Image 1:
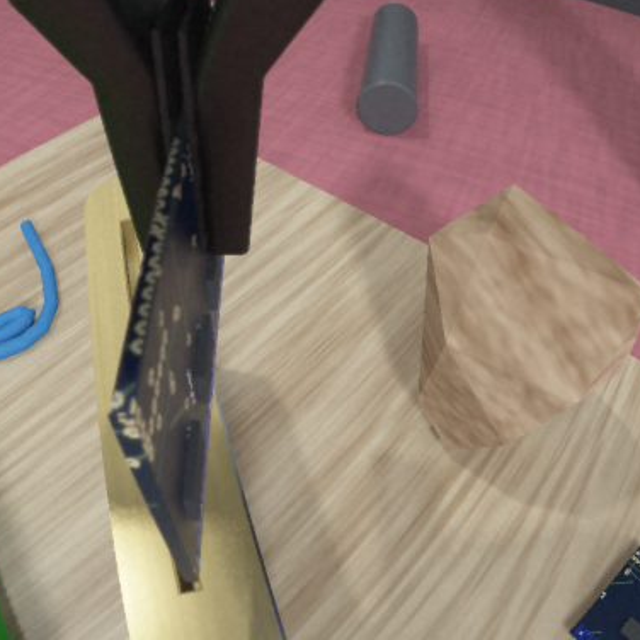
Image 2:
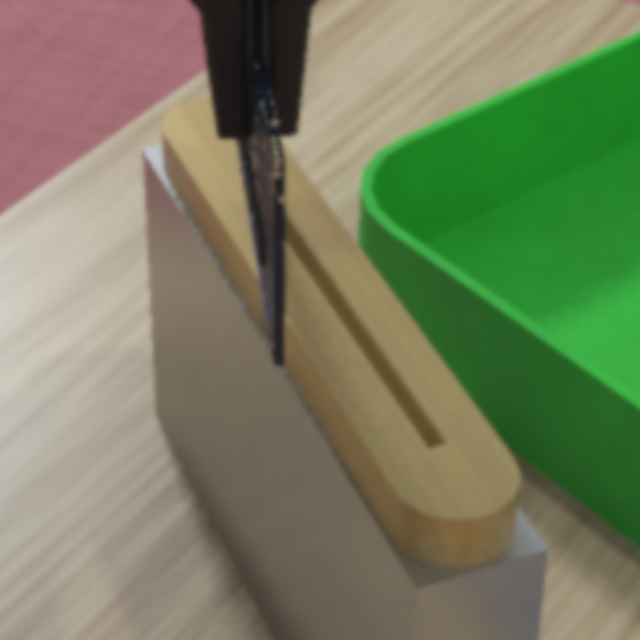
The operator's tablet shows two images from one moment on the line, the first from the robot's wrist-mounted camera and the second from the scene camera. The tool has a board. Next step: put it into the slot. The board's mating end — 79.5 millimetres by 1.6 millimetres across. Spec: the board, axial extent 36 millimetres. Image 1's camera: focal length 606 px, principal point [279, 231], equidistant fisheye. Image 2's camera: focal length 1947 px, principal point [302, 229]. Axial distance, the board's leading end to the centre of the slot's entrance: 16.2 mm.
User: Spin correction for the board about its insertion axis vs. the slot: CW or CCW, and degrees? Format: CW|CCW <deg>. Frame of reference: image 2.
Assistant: CCW 15
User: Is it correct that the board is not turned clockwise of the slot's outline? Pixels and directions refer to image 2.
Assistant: No
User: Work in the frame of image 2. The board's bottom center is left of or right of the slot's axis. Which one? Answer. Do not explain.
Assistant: Left
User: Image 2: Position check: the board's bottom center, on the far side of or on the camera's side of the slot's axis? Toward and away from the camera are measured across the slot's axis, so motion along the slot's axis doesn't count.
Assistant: Far side
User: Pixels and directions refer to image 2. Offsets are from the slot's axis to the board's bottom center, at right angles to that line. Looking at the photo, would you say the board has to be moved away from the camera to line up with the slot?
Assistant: No
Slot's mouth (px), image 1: [146, 364]
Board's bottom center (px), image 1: [214, 314]
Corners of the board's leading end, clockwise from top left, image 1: [225, 165], [234, 165], [200, 567], [185, 567]
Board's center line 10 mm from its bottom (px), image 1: [208, 265]
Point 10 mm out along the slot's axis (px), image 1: [136, 326]
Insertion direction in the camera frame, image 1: [0.00, 0.76, 0.66]
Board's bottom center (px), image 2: [252, 211]
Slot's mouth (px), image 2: [333, 293]
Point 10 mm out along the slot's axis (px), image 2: [334, 245]
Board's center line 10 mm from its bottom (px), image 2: [252, 159]
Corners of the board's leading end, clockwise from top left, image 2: [226, 89], [235, 88], [283, 358], [272, 359]
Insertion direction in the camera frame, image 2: [-0.01, 0.81, 0.58]
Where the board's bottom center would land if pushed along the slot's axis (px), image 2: [253, 289]
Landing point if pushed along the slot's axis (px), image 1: [221, 377]
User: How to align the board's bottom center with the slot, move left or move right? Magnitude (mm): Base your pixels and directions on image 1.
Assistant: Left, 12.1 mm
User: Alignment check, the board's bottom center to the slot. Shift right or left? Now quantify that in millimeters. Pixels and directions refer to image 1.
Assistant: Left, 12.1 mm
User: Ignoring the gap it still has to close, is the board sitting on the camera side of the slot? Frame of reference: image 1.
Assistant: Yes
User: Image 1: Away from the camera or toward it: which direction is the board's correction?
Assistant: Away from the camera.
